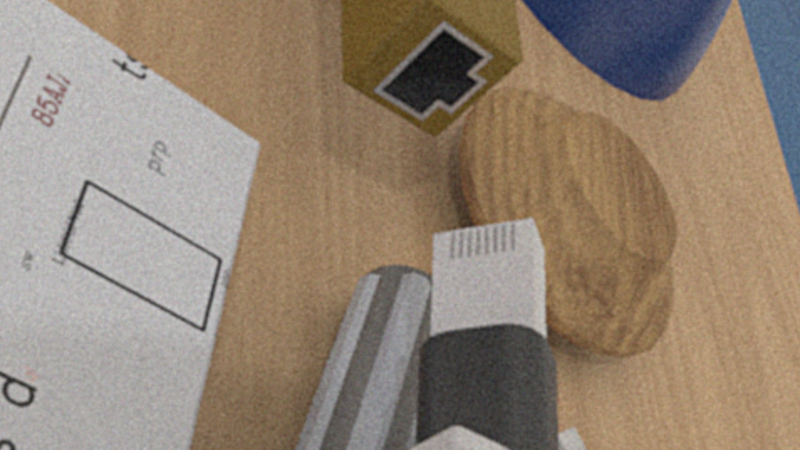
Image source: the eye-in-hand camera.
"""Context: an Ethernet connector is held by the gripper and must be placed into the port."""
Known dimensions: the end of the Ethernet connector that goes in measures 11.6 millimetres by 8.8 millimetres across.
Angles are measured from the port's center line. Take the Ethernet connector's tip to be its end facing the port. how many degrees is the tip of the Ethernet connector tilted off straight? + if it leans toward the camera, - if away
+5°
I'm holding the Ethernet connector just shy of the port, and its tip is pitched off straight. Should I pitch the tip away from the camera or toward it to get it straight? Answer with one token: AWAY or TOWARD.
AWAY
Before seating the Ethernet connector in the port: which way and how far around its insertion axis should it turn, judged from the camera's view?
counterclockwise 31°
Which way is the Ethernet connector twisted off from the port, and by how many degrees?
Clockwise, 31°
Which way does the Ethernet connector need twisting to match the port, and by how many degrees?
Counterclockwise, 31°
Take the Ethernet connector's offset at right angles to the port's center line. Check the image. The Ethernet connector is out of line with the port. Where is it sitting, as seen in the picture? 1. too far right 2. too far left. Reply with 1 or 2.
1
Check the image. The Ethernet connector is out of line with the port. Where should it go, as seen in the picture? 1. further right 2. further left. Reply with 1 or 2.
2
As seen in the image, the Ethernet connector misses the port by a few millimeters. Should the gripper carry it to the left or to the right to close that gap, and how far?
To the left, 5.1 mm
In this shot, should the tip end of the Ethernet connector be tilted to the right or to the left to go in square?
It should be tilted to the left.
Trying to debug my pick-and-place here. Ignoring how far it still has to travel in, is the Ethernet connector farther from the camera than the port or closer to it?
Farther
